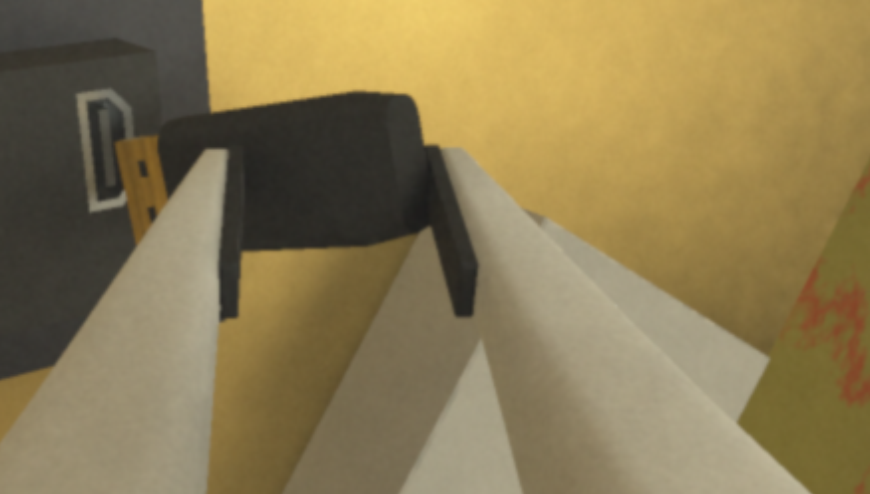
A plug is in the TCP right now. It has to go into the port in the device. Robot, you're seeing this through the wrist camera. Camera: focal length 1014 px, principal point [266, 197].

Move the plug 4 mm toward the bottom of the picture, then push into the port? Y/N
No. That move goes the wrong way. Swing the plug's tail end 28 deg to the left and 13 deg toward the bottom of the picture, pivoting on its tip. Shift the plug 4 mm toward the top of the picture. Then guide it straight in.
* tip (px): [135, 190]
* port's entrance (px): [109, 149]
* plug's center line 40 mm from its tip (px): [398, 165]
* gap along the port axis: 10 mm
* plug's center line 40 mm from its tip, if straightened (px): [273, 285]
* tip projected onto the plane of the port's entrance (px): [111, 173]
